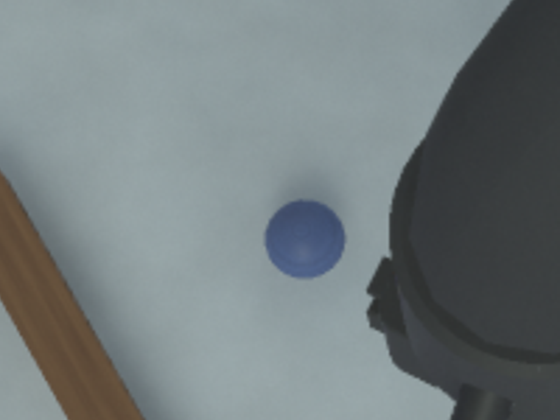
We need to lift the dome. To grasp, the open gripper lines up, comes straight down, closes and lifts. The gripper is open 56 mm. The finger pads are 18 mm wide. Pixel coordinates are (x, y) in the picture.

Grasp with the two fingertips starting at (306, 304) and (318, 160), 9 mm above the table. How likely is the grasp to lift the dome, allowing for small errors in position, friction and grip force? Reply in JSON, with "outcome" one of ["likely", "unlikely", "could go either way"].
{"outcome": "could go either way"}
